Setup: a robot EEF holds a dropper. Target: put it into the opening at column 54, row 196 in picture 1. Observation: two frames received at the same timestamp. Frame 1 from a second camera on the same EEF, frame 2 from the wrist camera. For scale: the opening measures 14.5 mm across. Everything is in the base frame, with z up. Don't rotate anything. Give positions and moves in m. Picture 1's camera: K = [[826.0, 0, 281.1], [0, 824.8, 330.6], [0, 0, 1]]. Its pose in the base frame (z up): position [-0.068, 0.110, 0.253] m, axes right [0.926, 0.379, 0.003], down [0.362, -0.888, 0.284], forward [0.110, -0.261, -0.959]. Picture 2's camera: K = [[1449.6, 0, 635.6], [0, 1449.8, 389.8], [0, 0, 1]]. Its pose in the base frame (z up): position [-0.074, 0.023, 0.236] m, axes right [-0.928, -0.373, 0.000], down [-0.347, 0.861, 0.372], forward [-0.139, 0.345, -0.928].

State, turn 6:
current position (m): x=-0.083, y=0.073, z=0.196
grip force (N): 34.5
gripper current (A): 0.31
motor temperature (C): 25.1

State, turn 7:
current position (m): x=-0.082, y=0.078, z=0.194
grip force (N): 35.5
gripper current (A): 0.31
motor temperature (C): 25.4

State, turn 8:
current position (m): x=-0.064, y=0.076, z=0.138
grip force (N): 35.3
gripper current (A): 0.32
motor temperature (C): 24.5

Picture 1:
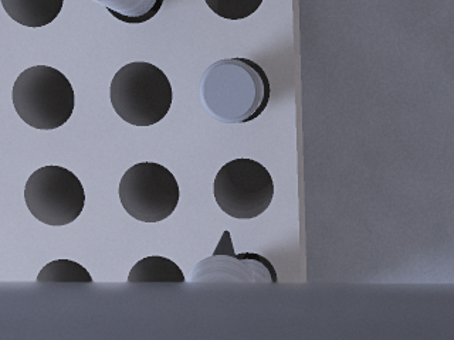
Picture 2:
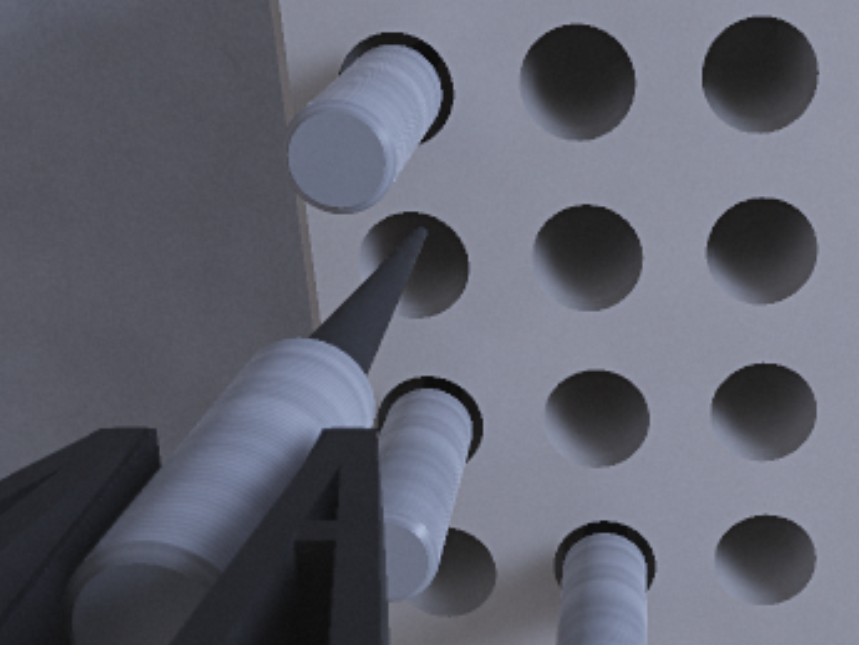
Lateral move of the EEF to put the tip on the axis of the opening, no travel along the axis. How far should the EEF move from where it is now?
x=-0.041, y=-0.010, z=0.000
